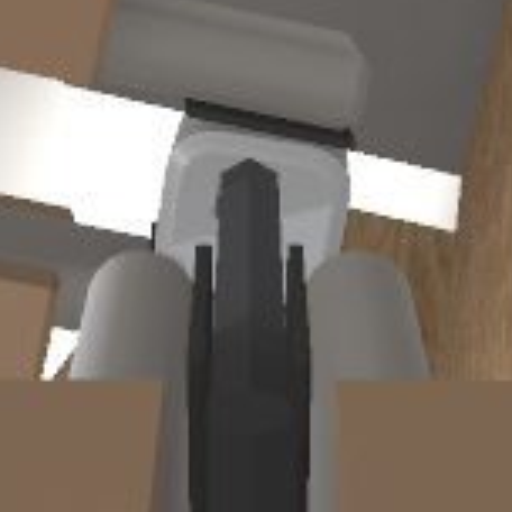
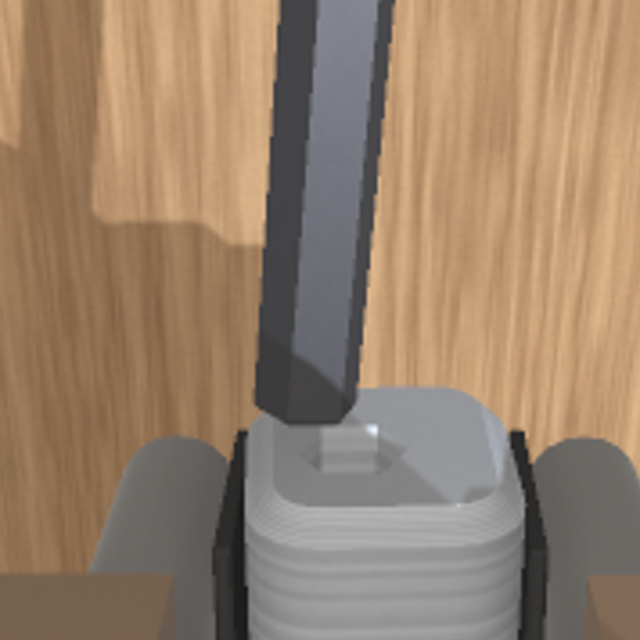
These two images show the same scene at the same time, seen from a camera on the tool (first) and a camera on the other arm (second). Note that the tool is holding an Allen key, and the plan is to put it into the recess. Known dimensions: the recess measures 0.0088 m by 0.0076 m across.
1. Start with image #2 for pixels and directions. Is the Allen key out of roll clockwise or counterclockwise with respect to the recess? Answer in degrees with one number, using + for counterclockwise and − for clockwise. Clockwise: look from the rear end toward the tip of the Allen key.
+9
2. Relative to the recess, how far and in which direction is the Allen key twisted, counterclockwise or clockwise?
It's twisted 9° counterclockwise.
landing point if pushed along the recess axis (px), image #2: (305, 451)
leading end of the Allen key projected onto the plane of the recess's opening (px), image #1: (250, 178)
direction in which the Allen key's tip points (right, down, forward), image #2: [-0.09, 0.90, 0.43]
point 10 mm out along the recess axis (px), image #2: (350, 331)
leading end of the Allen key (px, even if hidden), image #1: (249, 186)
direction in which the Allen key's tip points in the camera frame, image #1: [0.01, -0.42, 0.91]
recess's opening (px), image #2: (350, 449)
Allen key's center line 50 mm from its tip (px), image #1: (249, 393)
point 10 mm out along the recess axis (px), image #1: (243, 229)
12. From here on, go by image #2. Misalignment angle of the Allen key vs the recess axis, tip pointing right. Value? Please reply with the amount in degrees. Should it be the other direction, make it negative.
-5
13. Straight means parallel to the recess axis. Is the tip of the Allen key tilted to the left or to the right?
The tip is tilted to the left.
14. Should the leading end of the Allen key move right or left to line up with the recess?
right
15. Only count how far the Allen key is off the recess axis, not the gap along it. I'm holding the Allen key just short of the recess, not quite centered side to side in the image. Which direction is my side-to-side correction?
Rightward.
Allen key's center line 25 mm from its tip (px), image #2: (331, 79)
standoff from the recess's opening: 4 mm
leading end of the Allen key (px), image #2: (305, 409)
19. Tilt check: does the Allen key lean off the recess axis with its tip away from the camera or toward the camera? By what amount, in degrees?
toward, 3°
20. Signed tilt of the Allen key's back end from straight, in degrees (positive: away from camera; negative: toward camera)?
+3°
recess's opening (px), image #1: (246, 204)
